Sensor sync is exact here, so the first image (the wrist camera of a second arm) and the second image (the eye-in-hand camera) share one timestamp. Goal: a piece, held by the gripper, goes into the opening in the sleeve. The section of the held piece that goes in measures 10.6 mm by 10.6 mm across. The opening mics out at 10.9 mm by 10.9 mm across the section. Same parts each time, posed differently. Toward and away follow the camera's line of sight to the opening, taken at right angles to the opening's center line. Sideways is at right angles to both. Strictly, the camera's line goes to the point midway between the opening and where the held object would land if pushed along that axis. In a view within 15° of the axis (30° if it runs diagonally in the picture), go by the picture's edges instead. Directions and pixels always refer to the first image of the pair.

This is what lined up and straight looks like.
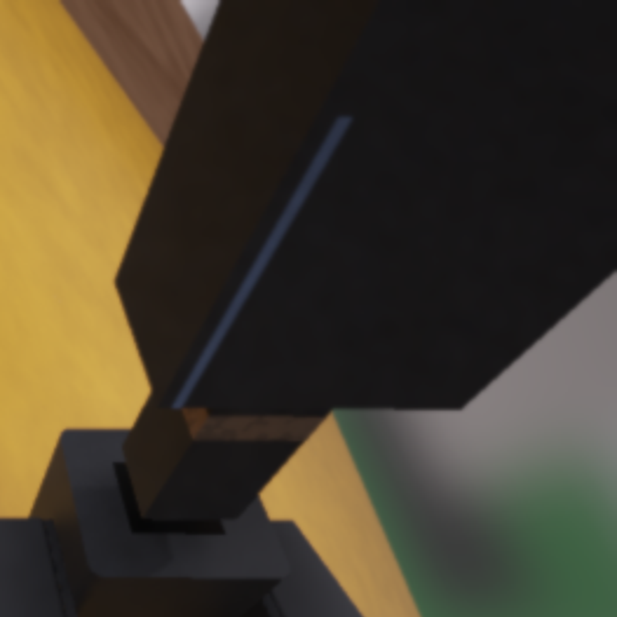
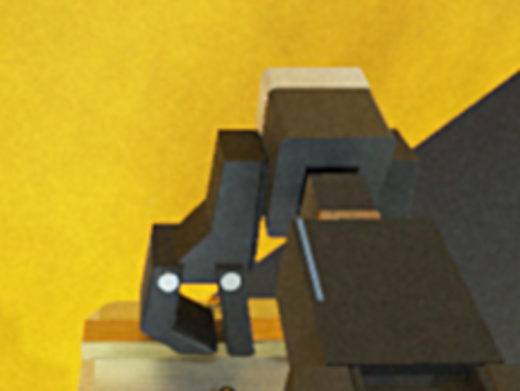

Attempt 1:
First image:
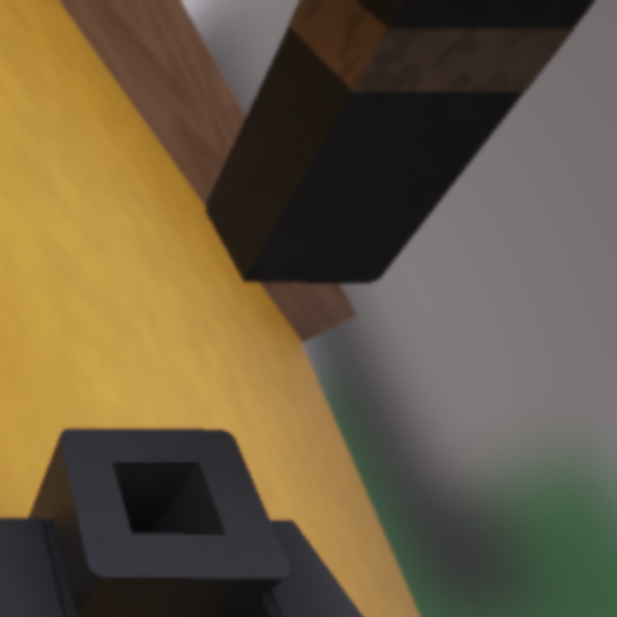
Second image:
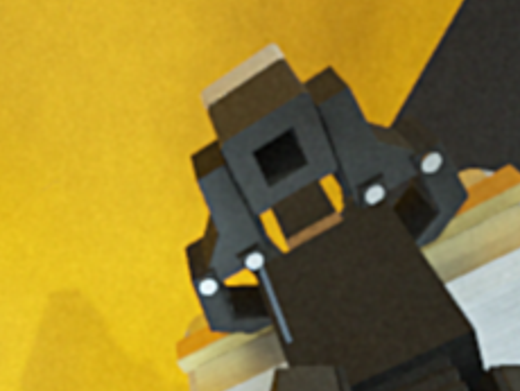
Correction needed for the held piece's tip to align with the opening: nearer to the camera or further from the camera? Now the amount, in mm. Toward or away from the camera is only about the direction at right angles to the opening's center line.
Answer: 2 mm nearer
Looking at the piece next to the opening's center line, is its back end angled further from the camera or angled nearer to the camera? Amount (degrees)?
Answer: 0.0°
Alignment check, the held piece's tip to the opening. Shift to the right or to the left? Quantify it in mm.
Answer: 3 mm right
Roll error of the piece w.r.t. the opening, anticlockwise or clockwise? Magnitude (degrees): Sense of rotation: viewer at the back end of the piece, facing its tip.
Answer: 0.5° anticlockwise
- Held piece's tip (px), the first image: (283, 246)

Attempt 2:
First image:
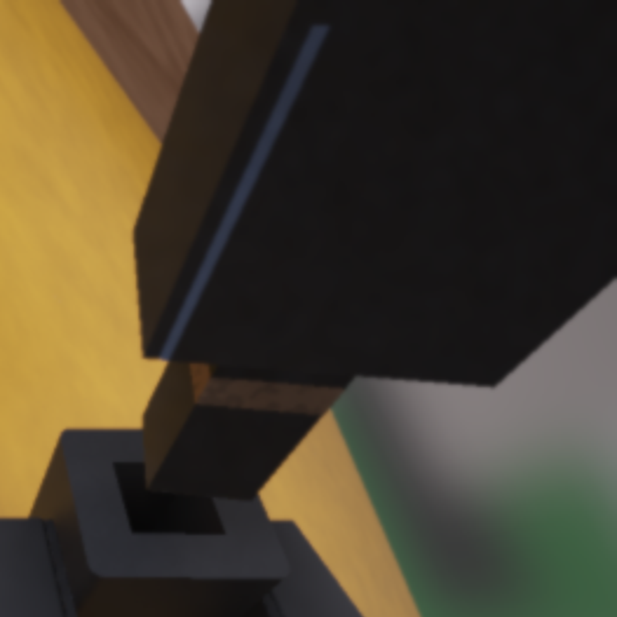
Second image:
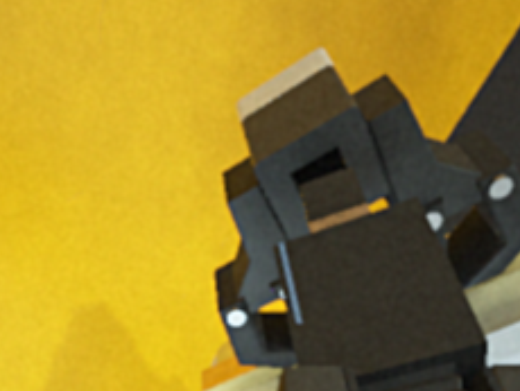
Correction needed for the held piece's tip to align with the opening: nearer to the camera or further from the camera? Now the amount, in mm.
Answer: 0 mm
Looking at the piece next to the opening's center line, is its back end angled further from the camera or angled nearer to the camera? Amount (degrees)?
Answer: 2.7° nearer
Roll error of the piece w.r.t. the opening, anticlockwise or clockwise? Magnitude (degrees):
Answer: 9.5° clockwise
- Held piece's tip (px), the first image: (192, 459)

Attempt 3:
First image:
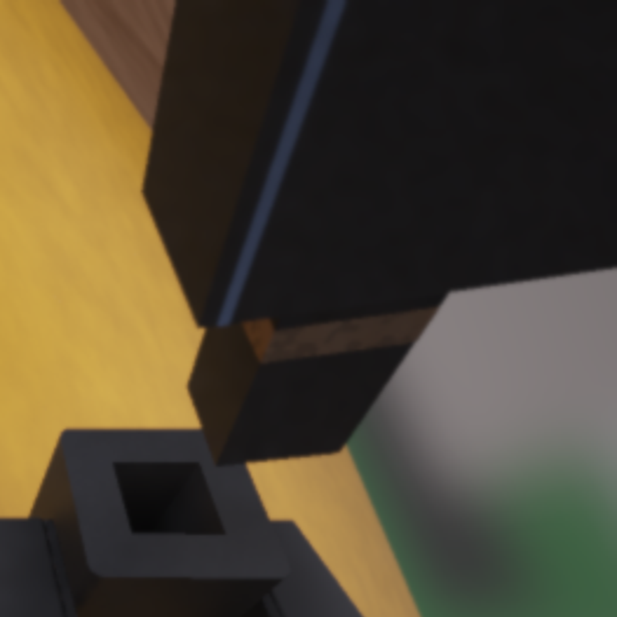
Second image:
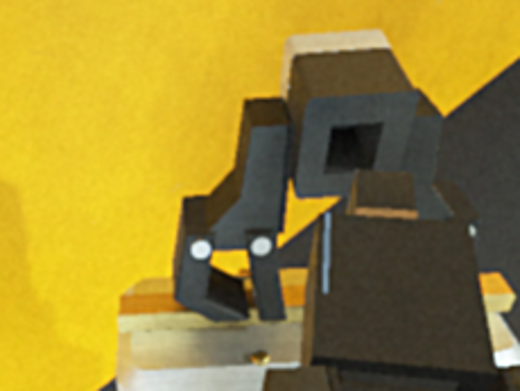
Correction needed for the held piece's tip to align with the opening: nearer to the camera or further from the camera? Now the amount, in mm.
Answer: 0 mm
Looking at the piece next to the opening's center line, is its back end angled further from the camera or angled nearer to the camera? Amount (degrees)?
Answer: 7.8° nearer
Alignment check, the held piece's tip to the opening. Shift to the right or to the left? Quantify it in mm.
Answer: 3 mm left
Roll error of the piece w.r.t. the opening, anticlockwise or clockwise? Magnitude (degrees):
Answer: 0.4° clockwise
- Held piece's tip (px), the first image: (256, 421)

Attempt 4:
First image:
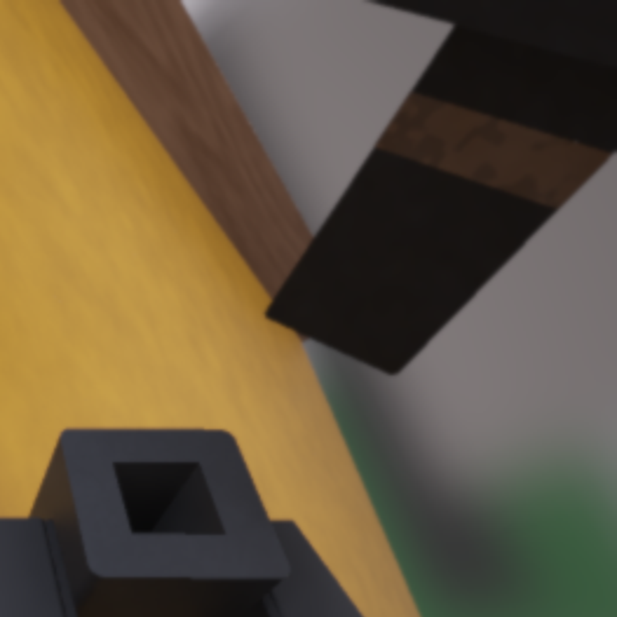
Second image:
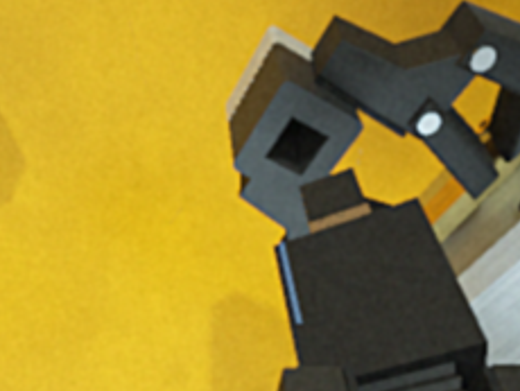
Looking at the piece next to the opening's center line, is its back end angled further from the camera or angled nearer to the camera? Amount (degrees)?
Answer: 0.8° nearer
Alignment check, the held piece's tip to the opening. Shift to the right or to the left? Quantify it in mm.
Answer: 4 mm left
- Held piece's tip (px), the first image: (348, 315)
